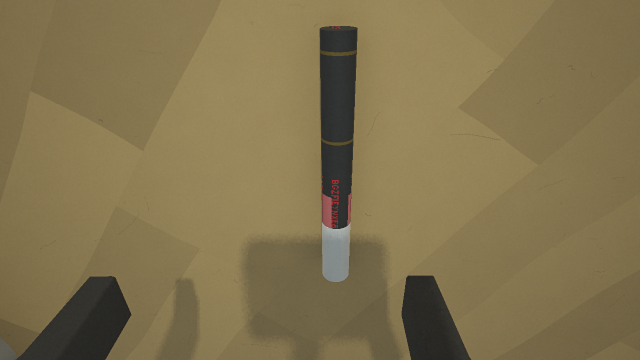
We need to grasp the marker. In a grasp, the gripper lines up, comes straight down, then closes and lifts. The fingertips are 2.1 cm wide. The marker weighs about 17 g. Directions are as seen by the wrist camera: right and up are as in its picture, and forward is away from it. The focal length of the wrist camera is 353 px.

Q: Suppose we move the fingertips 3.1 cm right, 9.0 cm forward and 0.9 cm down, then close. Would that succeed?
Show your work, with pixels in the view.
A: Open fingertips: (255, 263) and (420, 262)
Their height above the table: 0.7 cm
Way in: clear.
The fingers overlap it by 0.9 cm from their tips.
Width at the pads: 1.5 cm
Once gripped, the pads press on it head-on.
Weight: about 17 g
Center of mass: (336, 174), 6.3 cm horizontally from the middle of where it's gripped
The pads can hold that.
Answer: Yes

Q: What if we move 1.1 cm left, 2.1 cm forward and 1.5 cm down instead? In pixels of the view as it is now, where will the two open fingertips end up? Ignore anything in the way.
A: (123, 317) and (364, 317)

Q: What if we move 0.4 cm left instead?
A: (113, 296) and (393, 296)

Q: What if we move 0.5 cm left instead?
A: (109, 296) and (389, 296)

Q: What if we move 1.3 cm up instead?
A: (123, 261) and (403, 260)
